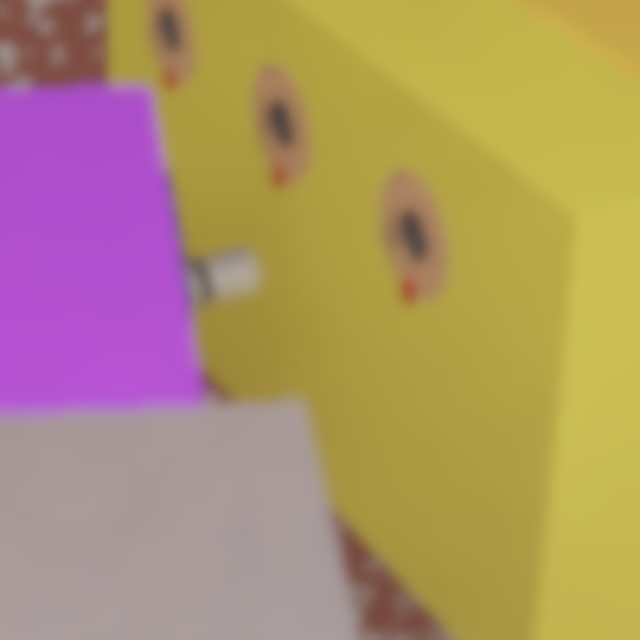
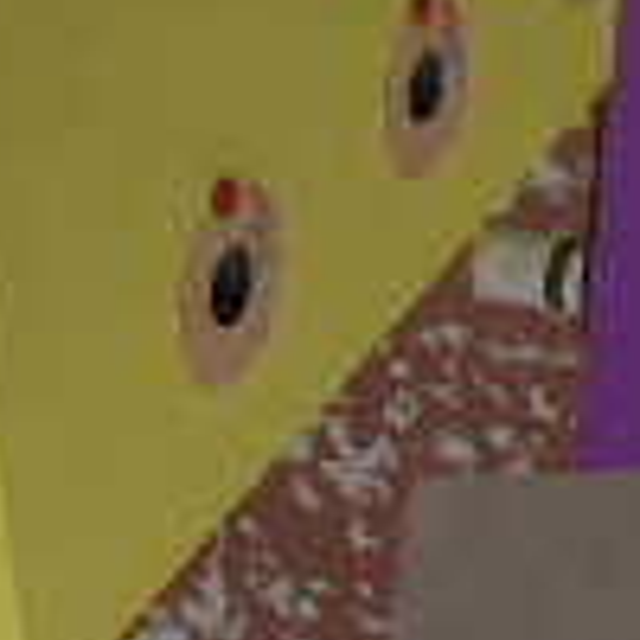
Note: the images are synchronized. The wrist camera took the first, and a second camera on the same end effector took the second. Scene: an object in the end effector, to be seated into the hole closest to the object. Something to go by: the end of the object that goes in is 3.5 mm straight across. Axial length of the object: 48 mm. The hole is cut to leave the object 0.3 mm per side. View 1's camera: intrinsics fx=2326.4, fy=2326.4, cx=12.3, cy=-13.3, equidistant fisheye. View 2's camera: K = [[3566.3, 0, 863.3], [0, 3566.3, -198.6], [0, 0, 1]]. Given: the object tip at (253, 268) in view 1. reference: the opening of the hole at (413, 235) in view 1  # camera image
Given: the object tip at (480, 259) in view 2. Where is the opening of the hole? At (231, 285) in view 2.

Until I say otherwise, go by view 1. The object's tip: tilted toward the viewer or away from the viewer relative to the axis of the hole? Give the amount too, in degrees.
Away, 1 degree

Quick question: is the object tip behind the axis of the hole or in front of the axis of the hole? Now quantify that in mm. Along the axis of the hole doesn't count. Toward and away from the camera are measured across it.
Behind, 3.7 mm

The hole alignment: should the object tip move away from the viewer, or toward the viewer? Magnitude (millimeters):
Toward, 3.7 mm

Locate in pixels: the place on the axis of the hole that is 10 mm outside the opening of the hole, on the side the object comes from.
(295, 265)

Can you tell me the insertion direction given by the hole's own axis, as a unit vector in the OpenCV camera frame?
[0.93, -0.18, 0.34]

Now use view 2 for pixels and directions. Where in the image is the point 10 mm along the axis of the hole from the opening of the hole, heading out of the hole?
(419, 317)

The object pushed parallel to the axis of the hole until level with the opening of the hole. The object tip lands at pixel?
(262, 223)

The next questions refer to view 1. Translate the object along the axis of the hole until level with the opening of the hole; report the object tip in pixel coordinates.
(389, 233)
